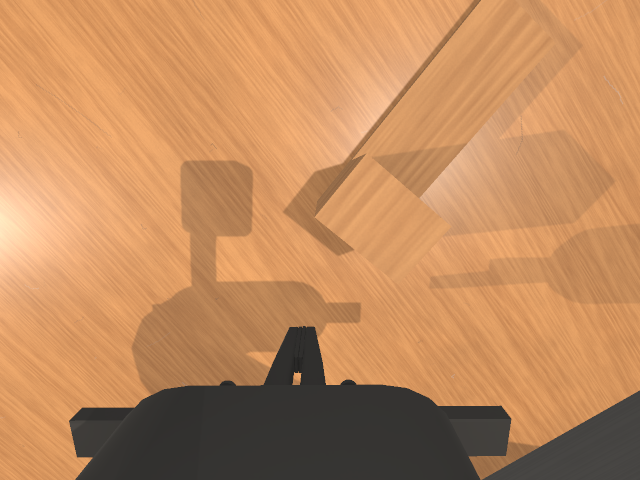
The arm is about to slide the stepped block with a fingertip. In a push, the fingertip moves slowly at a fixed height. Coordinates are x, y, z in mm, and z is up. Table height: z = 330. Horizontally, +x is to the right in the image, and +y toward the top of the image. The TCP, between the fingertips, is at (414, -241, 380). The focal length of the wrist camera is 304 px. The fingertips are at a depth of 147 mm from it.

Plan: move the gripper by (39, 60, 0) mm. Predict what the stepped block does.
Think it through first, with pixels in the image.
The push goes from (302, 333) to (387, 208).
In the image, it goes mostly up.
The center of mass is at (402, 164). Projected to the push's height, it's at (418, 162).
The push's line passes through the center of mass.
Pushing up, through the center of mass, slides it with almost no turn.
Answer: It slides along with almost no turn.
